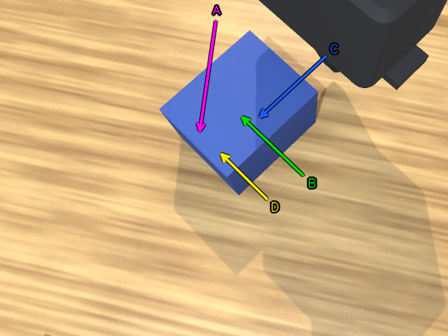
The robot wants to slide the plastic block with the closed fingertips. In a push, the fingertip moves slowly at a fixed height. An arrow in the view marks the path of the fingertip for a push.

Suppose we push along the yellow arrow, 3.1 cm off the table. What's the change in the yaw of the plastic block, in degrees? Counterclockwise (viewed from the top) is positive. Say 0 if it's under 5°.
-23
